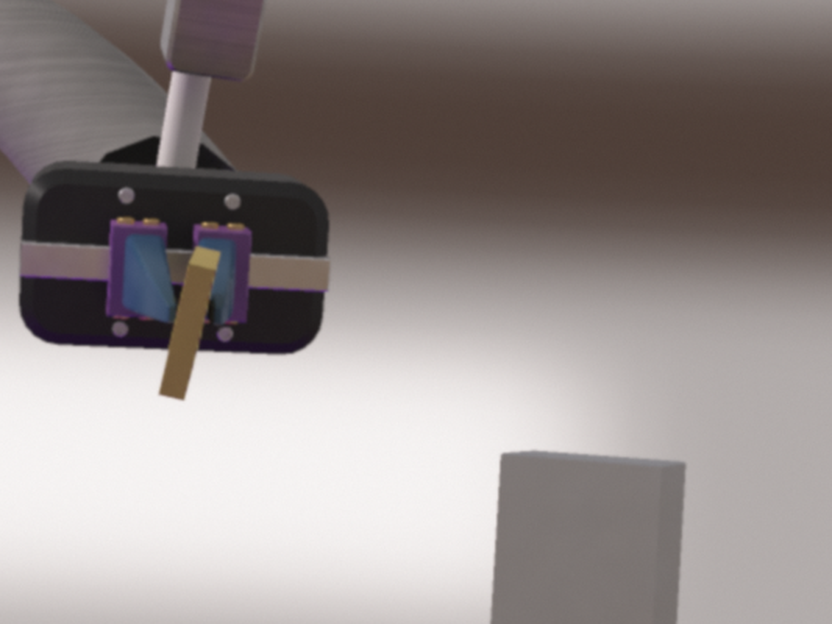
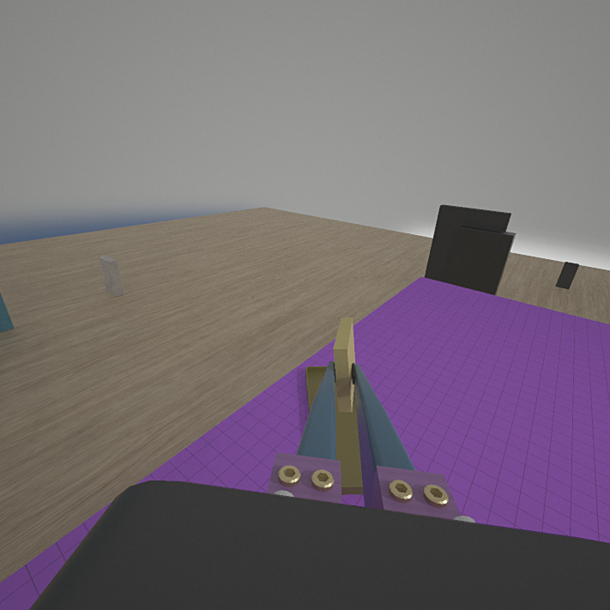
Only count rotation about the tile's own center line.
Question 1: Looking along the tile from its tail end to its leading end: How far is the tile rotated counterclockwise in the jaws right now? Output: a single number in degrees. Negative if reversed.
10
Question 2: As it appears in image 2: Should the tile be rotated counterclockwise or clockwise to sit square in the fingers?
Clockwise
